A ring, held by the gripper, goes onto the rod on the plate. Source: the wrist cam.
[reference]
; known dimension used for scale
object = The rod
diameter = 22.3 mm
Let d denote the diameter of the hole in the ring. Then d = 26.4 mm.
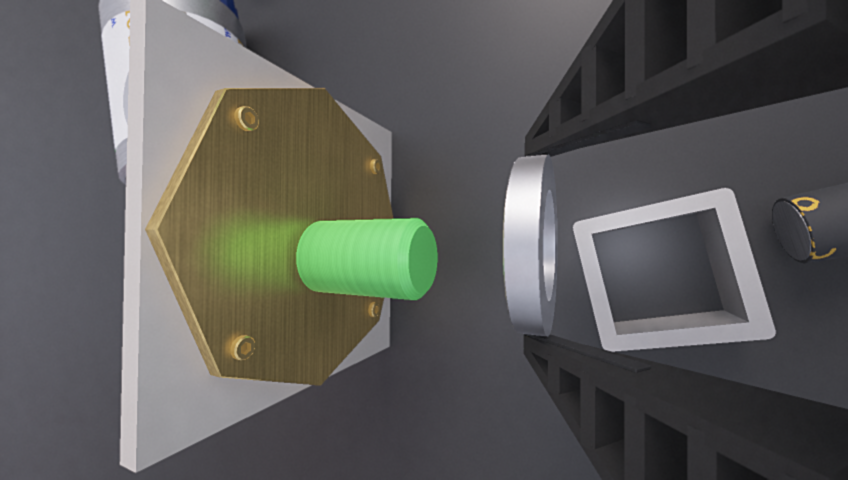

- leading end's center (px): (522, 245)
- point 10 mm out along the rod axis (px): (458, 260)
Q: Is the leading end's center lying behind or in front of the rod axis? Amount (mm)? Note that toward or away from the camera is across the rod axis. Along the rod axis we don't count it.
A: behind, 2.3 mm
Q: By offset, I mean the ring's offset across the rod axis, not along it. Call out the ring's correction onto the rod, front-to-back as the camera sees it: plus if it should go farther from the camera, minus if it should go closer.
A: -2.3 mm
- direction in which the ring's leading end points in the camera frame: [-0.90, 0.00, 0.43]
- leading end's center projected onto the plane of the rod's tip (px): (427, 244)
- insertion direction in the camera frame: [-0.90, 0.00, 0.43]
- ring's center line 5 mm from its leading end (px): (543, 245)
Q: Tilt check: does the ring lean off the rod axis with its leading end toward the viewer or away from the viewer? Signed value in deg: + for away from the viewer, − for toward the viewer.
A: 0.0
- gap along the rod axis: 25.6 mm
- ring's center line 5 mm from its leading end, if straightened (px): (543, 245)
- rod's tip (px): (424, 259)
